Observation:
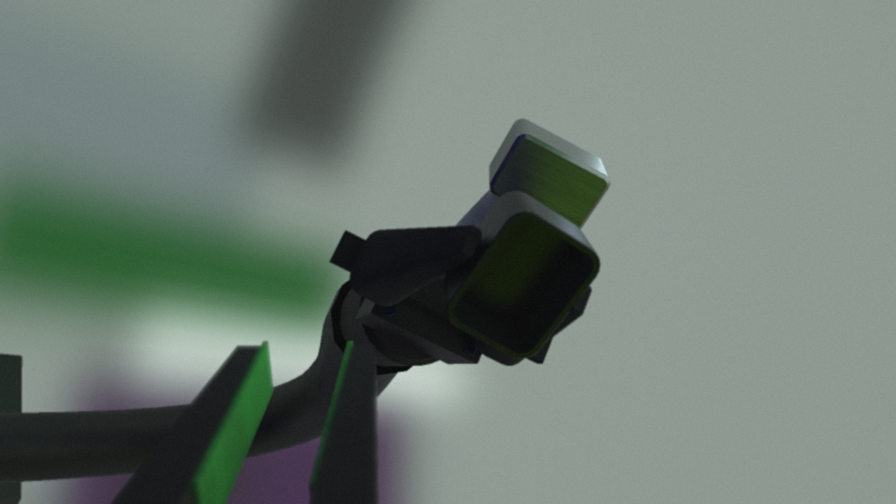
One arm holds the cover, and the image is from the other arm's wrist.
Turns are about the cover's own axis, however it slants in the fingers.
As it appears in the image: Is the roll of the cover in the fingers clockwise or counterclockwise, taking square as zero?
clockwise
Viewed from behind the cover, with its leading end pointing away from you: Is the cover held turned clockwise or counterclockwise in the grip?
counterclockwise
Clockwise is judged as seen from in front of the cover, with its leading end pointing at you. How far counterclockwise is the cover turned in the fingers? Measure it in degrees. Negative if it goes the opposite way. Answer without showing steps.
-4.5
